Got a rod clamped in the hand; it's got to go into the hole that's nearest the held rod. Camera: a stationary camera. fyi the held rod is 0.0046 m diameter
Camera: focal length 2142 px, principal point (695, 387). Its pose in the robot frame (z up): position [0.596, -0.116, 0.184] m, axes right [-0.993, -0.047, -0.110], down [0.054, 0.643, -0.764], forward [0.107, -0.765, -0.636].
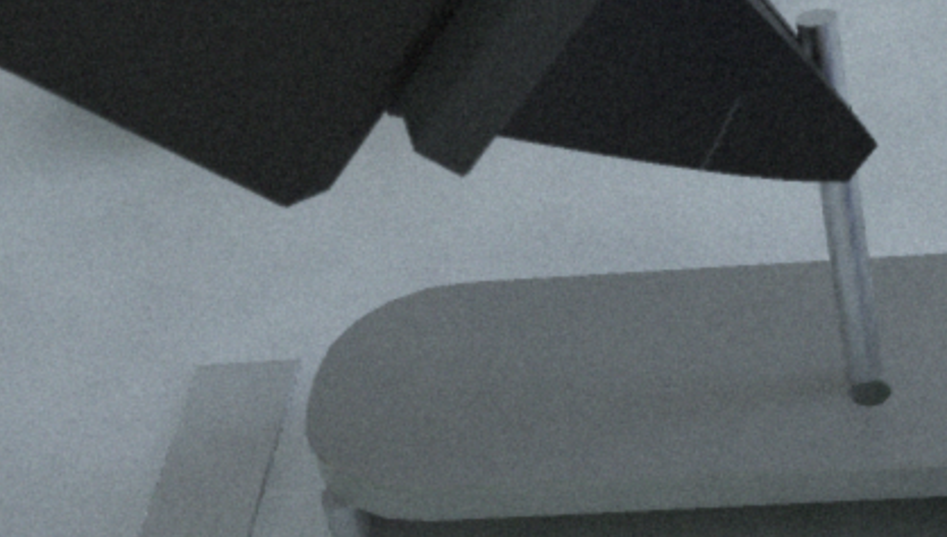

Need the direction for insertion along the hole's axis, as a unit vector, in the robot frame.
[0.00, 0.00, -1.00]

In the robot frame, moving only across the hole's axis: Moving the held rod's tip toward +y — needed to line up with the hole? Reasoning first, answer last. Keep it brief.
Move to the right ≈ 0.5 mm, along [-1.00, -0.04, 0.00]
Move further from the camera ≈ -2.2 mm, along [0.04, -1.00, 0.00]
y: 0.5 × -0.04 + -2.2 × -1.0 = 2.2 mm
So: yes

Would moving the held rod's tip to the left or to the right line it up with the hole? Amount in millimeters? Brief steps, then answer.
Bottom at (864, 372), hole at (869, 392)
Gap along the axis ≈ 1.3 mm
Pushed straight in, it lands at (865, 380)
Its miss has a component of 3.9 px to the left
Scale that way ≈ 8.34 px/mm
Offset = 3.9 / 8.34 = 0.5 mm
So: right, 0.5 mm

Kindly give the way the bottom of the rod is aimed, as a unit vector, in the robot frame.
[-0.05, 0.13, -0.99]

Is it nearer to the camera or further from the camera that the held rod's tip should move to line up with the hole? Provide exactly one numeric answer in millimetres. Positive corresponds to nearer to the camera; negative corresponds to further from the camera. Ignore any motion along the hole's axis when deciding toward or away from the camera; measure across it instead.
2.2

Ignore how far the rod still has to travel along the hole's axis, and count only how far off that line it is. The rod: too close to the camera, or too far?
Too far

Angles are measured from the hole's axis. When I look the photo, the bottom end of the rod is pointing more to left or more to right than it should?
right

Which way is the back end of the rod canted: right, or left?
It's canted left.

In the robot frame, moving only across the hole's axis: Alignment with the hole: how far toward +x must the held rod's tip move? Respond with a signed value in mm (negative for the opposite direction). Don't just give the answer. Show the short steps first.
Move to the right ≈ 0.5 mm, along [-1.00, -0.04, 0.00]
Move further from the camera ≈ -2.2 mm, along [0.04, -1.00, 0.00]
x: 0.5 × -1.0 + -2.2 × 0.04 = -0.6 mm
So: -0.6

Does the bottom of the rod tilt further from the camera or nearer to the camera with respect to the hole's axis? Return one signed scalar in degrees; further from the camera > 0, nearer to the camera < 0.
-8

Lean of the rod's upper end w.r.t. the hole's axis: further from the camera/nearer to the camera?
further

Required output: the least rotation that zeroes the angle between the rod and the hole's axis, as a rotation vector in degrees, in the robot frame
[-8, -3, 0]
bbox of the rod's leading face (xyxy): [845, 362, 883, 382]
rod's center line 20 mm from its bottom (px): (844, 226)
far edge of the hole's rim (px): (868, 379)
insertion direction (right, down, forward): [0.11, 0.76, 0.64]
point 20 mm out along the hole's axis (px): (859, 258)
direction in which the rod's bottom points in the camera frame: [0.15, 0.84, 0.52]
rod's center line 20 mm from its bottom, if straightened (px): (853, 238)
